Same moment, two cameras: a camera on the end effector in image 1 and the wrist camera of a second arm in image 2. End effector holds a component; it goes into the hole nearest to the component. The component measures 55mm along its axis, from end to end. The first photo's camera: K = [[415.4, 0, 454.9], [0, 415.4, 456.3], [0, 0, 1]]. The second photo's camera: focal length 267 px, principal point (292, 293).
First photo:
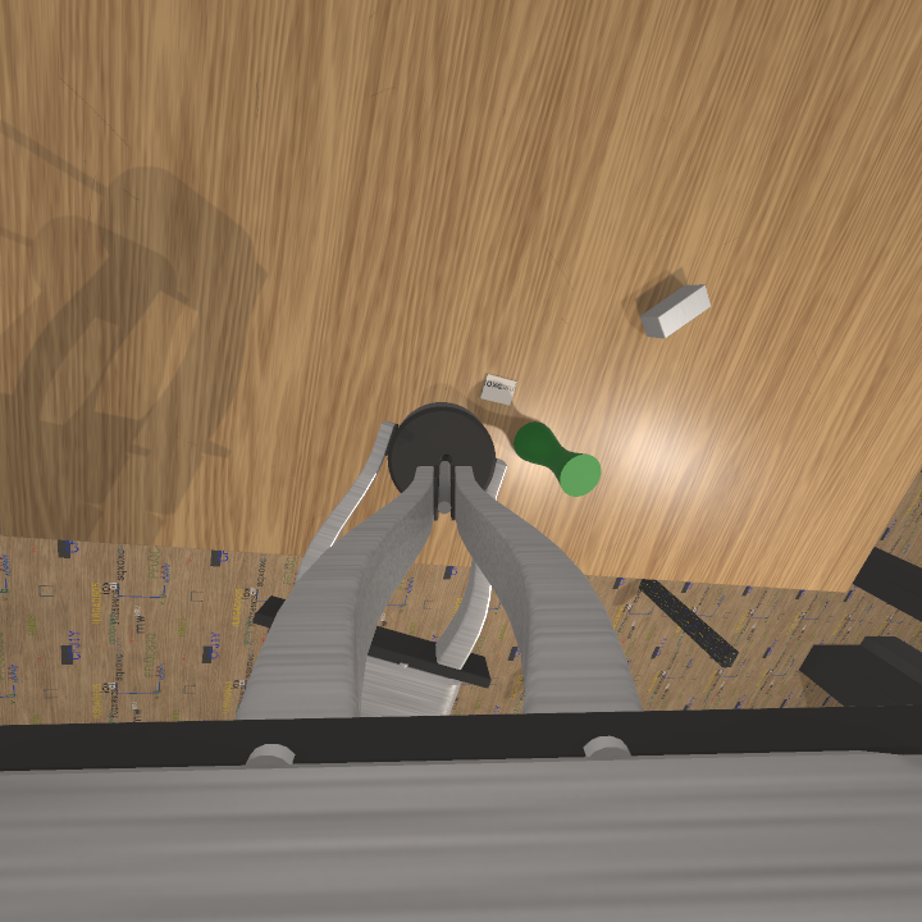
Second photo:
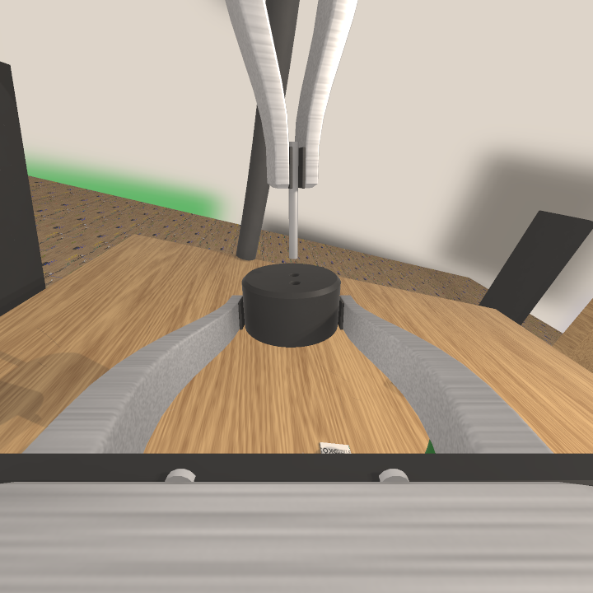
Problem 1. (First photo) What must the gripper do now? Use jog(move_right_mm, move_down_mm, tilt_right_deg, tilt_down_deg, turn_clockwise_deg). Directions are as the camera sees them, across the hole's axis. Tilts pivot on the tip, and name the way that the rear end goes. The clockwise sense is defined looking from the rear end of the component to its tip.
jog(0.7, -0.5, 1, -2, 0)

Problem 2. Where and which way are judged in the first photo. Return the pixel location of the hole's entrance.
(446, 459)

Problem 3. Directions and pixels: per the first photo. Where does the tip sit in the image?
(445, 465)

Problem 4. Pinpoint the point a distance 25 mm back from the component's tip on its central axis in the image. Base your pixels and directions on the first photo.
(444, 481)

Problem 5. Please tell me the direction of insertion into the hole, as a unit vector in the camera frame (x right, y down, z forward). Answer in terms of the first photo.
[-0.04, -0.21, 0.98]

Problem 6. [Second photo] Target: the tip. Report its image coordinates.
(293, 257)

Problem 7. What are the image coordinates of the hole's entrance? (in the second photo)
(294, 274)

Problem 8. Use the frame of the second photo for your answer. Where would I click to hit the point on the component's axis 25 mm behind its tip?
(293, 210)

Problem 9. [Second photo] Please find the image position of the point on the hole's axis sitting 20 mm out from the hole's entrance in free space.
(294, 239)

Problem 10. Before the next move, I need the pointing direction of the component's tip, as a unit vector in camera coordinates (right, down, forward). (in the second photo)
[0.00, 0.91, 0.42]

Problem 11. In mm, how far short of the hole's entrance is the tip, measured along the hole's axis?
10.1 mm

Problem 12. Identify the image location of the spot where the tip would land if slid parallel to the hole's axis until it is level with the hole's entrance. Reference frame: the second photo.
(293, 275)

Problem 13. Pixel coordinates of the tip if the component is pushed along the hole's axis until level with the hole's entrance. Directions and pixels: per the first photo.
(444, 460)

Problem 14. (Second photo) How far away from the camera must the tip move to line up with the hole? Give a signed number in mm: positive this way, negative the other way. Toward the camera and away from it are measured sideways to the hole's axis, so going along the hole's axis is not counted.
0.7
